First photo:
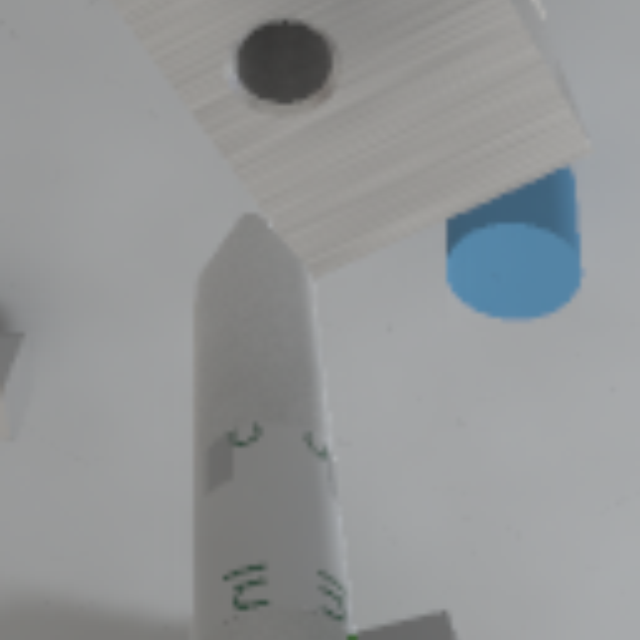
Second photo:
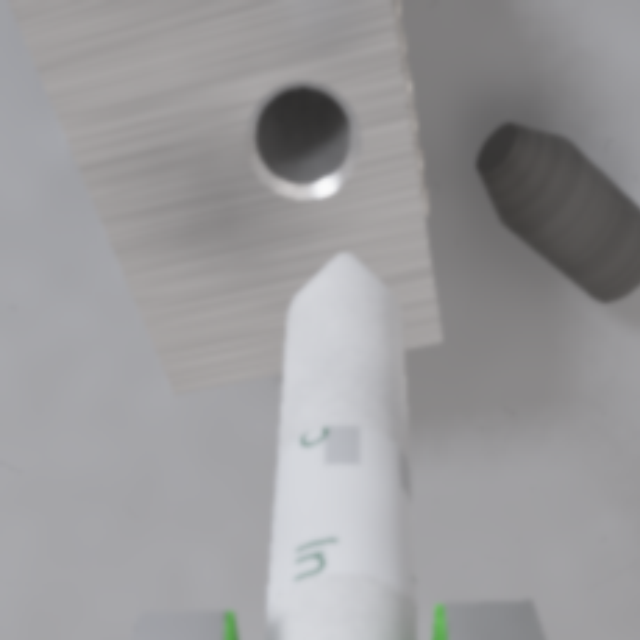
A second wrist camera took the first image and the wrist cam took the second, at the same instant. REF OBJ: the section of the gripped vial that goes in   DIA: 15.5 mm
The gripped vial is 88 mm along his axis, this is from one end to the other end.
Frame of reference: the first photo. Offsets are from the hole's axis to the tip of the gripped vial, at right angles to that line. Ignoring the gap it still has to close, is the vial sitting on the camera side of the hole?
No
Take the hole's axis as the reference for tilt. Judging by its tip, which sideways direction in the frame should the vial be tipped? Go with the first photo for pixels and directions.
Right
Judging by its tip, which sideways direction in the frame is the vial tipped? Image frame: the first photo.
Left
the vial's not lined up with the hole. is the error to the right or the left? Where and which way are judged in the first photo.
to the left
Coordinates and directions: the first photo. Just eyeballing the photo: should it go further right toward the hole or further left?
It should go further right.
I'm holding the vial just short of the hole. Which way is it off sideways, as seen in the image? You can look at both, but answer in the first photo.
Left.
